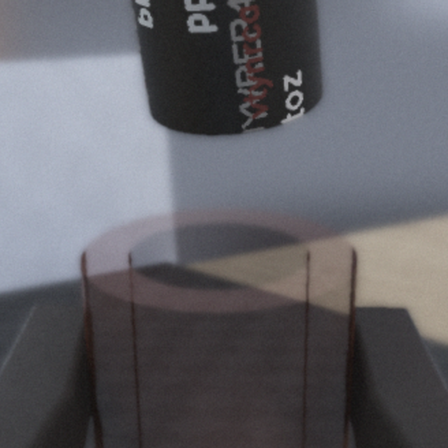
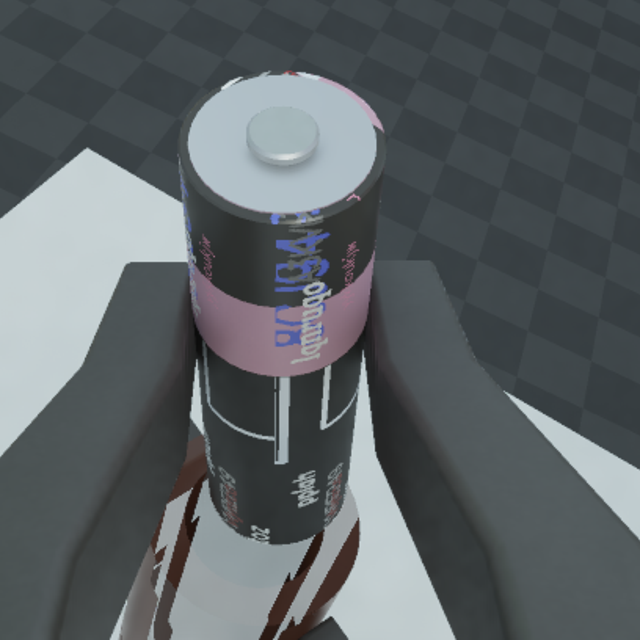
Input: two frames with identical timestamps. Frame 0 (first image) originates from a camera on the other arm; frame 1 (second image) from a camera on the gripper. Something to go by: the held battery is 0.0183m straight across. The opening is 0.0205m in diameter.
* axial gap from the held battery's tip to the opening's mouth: 17.5 mm
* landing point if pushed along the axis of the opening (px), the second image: [256, 535]
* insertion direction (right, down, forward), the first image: [0.00, 0.90, 0.44]
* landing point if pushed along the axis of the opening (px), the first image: [237, 258]
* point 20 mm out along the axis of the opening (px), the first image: [216, 75]
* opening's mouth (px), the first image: [219, 253]
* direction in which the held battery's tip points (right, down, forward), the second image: [-0.03, 0.61, 0.79]

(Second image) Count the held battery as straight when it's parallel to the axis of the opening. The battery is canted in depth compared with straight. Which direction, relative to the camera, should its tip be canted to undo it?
Toward the camera

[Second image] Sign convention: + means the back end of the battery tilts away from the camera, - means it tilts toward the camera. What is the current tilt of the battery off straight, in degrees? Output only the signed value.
-3.4

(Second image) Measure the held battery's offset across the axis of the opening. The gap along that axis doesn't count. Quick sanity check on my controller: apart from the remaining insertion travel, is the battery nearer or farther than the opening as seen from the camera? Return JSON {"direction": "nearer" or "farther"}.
{"direction": "nearer"}

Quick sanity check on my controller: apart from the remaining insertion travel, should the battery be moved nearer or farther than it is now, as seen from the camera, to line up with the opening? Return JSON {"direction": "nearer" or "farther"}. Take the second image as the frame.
{"direction": "farther"}

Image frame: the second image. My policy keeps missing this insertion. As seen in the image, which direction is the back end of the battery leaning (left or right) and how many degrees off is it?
Left, 9.6 degrees

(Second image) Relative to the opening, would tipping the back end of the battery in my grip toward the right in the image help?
Yes
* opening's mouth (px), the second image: [255, 519]
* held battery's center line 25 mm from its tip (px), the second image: [279, 381]
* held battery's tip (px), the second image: [278, 480]
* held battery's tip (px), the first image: [236, 102]
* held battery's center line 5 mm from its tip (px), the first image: [230, 55]
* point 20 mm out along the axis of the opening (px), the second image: [281, 455]

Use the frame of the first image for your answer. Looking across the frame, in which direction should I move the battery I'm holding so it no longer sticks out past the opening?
To the left.

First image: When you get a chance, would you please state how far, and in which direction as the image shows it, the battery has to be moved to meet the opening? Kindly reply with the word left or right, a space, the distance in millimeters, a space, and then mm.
left 2.0 mm
